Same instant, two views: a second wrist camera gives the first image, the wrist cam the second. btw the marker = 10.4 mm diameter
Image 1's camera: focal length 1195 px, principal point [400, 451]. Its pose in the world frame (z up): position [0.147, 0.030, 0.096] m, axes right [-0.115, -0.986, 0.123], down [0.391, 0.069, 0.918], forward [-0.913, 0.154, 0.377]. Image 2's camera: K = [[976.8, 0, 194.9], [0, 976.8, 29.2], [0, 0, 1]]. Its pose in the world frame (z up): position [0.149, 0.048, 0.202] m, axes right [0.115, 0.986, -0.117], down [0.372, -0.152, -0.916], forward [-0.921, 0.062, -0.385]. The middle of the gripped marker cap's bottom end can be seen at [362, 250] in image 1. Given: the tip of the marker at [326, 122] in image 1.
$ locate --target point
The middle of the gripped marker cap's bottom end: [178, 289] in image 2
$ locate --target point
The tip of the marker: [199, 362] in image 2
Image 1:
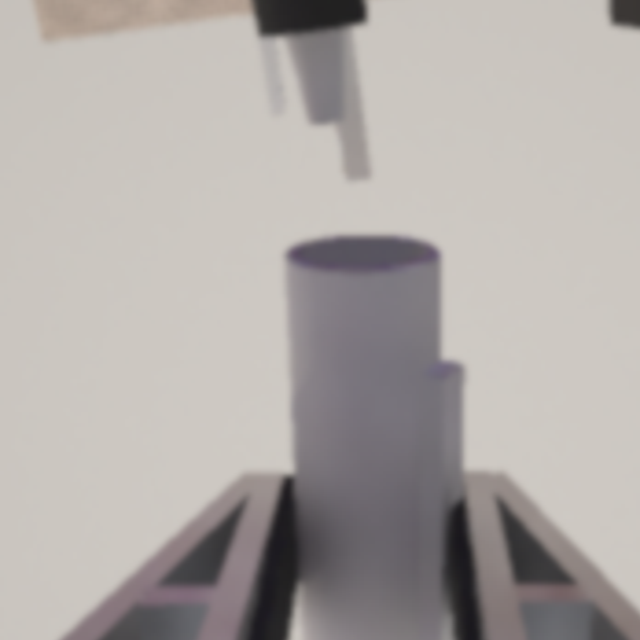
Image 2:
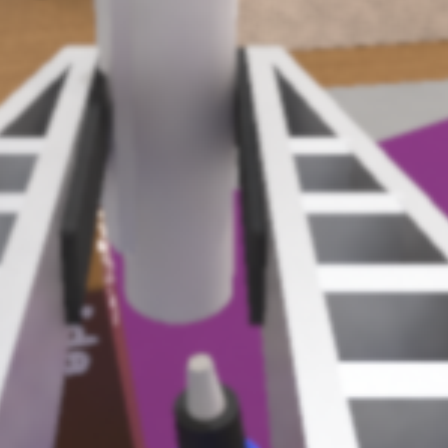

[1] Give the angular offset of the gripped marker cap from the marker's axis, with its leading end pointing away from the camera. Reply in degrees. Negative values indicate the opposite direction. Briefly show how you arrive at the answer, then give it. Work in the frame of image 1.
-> Leading end at [362, 250]
30 mm back along its center line: [368, 544]
If it were straight, that would be at [403, 543]
The difference has a component of 1.5 px away from the camera
At about 4.43 px/mm, that's 1.5 / 4.43 = 0.3 mm
Its rear end leans asin(0.3 / 30) = 1° that way, so its leading end points toward the camera
So: -1
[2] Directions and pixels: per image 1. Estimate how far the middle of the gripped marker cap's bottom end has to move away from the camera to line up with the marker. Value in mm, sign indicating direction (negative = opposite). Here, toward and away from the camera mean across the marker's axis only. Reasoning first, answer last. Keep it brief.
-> Image 1: leading end at [362, 250], marker at [326, 122]
Image 2: leading end at [178, 289], marker at [199, 362]
Let g be the gap along the axis, d the offset away from image 1's camera, and s the offset to the right in image 1
s ≈ 1.6 mm
In image 1 it looks 11.6 mm out along the axis: 0.99 g - 0.11 d = 11.6
In image 2 it looks 9.7 mm out along the axis: 0.75 g + 0.65 d + 0.11 s = 9.7
Solving: g = 11.8 mm, d = 1.0 mm
So: -1.0
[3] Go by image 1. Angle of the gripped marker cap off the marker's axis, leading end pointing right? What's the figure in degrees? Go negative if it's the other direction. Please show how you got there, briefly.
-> Leading end at [362, 250]
30 mm back along its center line: [368, 544]
If it were straight, that would be at [403, 543]
The difference has a component of 34.5 px left
At about 9.92 px/mm, that's 34.5 / 9.92 = 3.5 mm
Its rear end leans asin(3.5 / 30) = 7° that way, so its leading end points right
So: 7
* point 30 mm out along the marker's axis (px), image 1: [372, 440]
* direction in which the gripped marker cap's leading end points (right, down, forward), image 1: [-0.01, -0.92, -0.38]
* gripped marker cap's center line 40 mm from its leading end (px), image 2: [176, 12]
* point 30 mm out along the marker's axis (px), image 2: [172, 176]
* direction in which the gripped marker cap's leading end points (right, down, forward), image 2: [0.00, 0.92, 0.38]
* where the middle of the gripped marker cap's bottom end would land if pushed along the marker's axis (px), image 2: [189, 358]
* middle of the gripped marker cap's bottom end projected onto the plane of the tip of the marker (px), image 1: [344, 118]
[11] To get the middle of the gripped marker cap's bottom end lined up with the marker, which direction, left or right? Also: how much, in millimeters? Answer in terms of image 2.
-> right, 1.4 mm
